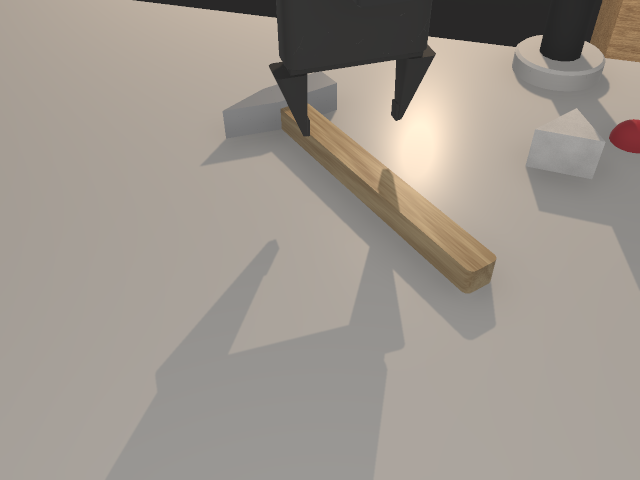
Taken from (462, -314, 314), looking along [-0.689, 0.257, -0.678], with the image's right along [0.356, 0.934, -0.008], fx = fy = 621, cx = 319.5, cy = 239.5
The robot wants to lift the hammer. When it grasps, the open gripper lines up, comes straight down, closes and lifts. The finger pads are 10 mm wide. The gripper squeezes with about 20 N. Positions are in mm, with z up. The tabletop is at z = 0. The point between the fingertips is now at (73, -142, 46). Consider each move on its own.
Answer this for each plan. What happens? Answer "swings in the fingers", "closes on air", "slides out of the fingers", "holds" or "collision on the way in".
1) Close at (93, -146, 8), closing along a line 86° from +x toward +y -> swings in the fingers
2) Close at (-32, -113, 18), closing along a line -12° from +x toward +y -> slides out of the fingers
